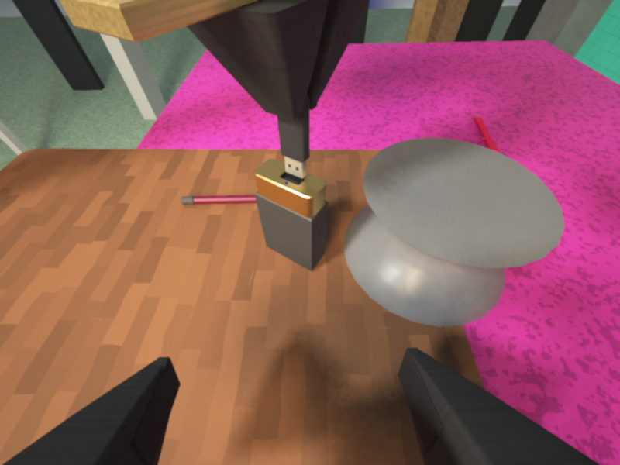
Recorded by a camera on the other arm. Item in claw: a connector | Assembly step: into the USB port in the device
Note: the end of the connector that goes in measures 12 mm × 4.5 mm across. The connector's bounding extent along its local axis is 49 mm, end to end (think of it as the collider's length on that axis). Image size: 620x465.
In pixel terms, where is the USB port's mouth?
[291, 178]

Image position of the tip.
[295, 173]

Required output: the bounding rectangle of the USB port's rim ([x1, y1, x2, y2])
[280, 172, 303, 184]

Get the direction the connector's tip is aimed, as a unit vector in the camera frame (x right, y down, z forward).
[0.02, 0.63, 0.77]

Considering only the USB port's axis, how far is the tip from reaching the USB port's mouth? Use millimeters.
0.9 mm

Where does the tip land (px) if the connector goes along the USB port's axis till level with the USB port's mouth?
[296, 174]

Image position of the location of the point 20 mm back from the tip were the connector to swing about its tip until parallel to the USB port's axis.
[294, 143]

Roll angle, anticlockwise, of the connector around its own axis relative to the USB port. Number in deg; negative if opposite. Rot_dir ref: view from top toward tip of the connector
0

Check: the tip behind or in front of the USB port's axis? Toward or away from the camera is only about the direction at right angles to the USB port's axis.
Behind
